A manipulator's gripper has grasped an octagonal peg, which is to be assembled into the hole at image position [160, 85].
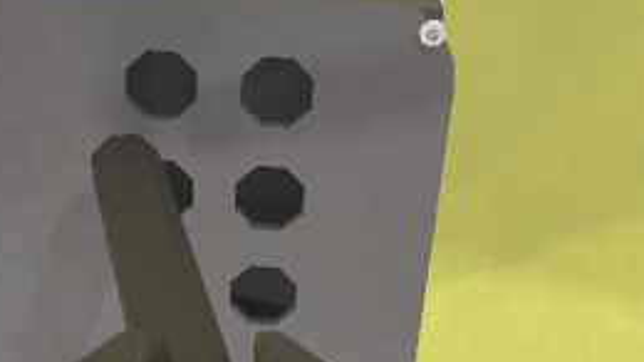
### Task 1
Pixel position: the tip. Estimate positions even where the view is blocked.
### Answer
[124, 163]
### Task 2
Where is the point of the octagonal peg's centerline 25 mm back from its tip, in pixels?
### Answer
[142, 223]
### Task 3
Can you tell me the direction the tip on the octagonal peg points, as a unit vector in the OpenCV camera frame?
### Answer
[-0.17, -0.50, 0.85]
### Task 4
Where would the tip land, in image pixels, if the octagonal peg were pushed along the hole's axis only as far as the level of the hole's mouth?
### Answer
[132, 140]
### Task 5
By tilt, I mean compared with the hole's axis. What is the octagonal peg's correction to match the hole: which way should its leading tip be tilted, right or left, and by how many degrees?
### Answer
Right, 14 degrees
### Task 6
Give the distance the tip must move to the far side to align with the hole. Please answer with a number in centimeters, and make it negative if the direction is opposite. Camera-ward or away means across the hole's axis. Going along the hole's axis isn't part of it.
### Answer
-1.26
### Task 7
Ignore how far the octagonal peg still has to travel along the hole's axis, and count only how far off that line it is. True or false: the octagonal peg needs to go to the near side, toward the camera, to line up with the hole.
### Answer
True
